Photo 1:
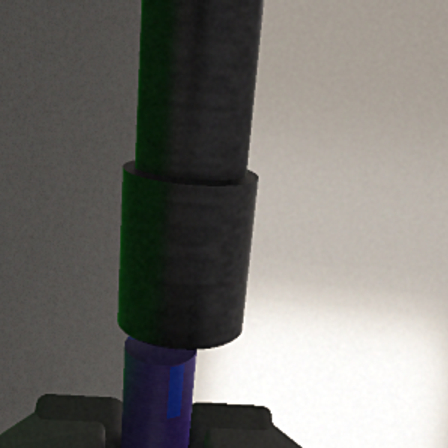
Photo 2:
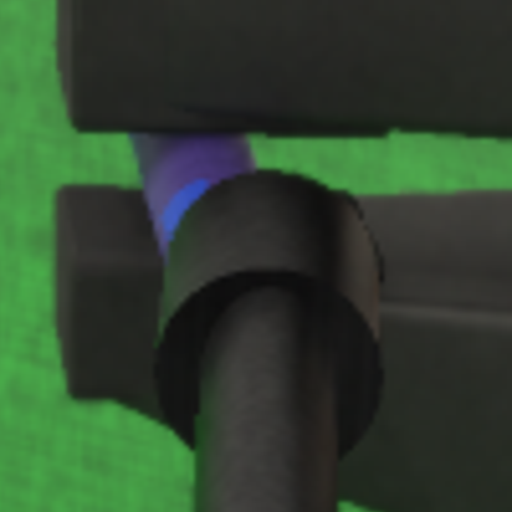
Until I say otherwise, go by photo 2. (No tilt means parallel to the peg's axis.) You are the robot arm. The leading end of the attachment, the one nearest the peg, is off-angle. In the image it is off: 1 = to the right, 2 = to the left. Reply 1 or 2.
1
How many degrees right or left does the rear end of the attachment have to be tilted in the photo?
8° right.
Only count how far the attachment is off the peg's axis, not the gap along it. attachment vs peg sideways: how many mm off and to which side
2.2 mm, right
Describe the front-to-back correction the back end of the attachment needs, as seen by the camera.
Leaning away from the camera
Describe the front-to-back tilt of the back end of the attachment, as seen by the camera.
Leaning toward the camera
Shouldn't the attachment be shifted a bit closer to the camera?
No
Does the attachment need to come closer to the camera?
No.
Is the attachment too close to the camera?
Yes.
